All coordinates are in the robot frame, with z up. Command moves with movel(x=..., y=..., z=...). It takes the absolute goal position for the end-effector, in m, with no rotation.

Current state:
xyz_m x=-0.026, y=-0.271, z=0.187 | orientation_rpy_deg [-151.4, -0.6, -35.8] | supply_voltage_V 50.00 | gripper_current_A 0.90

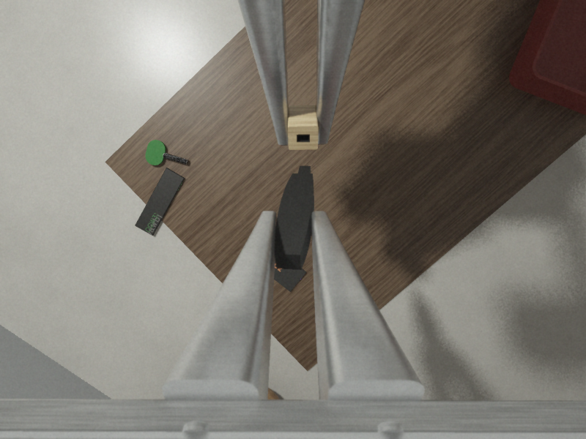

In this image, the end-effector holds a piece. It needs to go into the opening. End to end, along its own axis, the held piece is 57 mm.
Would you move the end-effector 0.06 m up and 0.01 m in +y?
movel(x=-0.026, y=-0.261, z=0.247)
